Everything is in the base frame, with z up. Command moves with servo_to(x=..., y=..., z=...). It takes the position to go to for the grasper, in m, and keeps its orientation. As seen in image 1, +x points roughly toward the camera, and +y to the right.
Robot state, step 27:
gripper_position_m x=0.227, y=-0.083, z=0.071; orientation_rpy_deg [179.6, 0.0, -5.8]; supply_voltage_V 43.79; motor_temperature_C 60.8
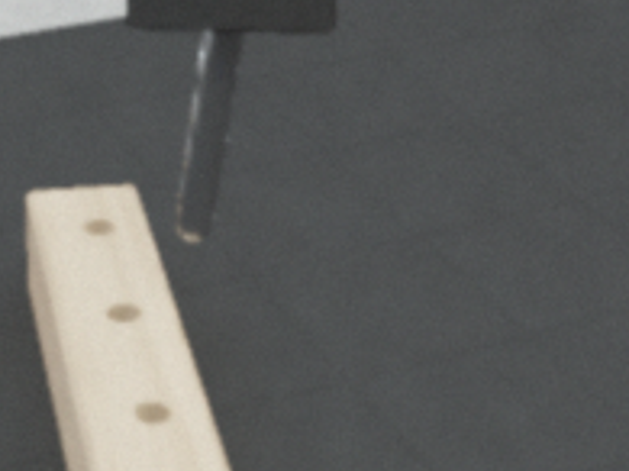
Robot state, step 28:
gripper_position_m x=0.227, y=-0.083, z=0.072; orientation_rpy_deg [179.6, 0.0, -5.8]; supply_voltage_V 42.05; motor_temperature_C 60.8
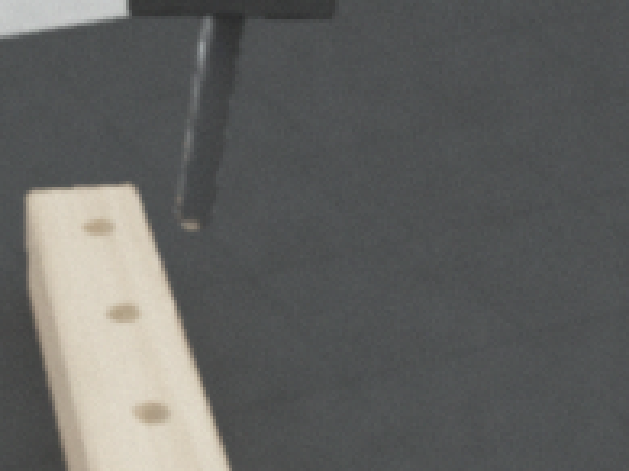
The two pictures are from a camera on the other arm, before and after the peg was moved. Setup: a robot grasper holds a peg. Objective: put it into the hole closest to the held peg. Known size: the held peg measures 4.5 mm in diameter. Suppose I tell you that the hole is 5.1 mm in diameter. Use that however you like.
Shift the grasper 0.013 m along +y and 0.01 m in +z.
servo_to(x=0.227, y=-0.070, z=0.082)

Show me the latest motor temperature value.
60.8 C
